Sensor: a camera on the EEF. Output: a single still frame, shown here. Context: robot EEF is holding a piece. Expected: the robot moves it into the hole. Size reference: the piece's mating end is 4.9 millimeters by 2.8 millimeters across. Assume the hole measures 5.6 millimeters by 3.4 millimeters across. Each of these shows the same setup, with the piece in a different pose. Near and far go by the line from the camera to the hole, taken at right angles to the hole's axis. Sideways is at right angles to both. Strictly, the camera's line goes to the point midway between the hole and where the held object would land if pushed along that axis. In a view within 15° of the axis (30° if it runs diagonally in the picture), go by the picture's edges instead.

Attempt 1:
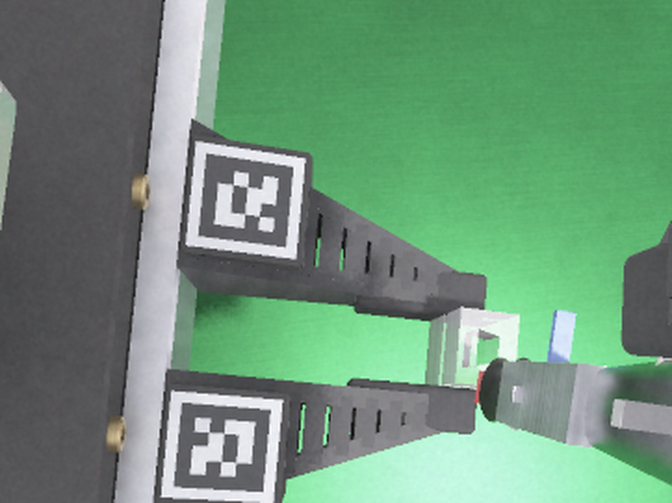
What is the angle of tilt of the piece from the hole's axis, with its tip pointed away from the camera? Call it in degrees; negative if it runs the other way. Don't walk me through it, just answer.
5
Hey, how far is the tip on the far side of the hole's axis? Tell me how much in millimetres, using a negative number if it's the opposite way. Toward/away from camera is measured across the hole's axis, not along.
-1.9

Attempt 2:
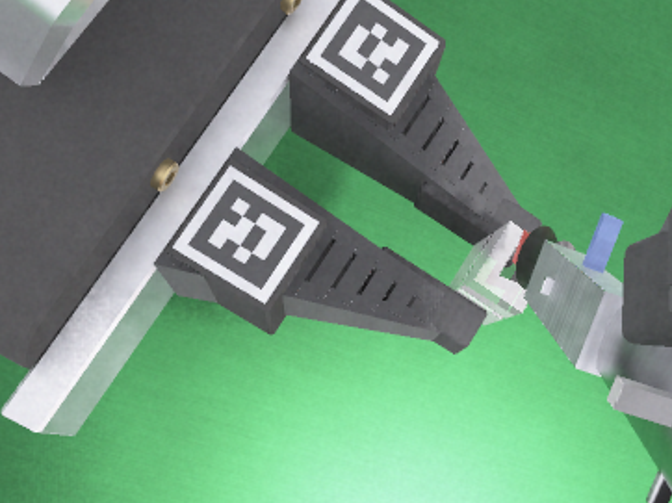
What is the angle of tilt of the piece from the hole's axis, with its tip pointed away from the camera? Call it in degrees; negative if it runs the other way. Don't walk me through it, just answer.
17
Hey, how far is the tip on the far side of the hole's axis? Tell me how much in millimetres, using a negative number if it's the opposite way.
-1.0

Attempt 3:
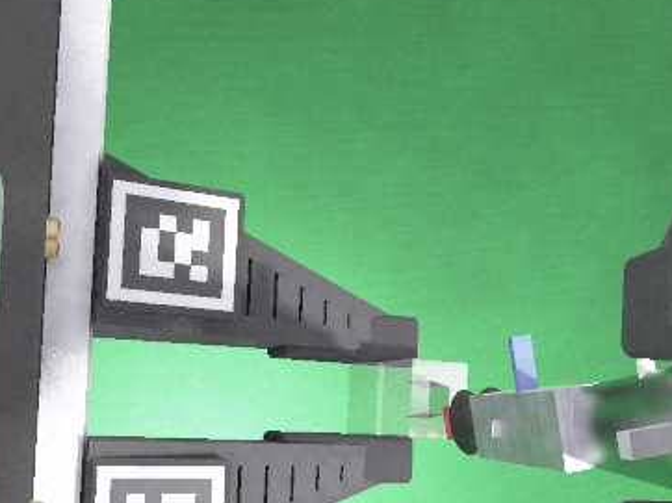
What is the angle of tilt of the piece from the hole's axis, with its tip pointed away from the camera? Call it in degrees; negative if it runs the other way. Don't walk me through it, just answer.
16
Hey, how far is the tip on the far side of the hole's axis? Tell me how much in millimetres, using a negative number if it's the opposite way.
1.8
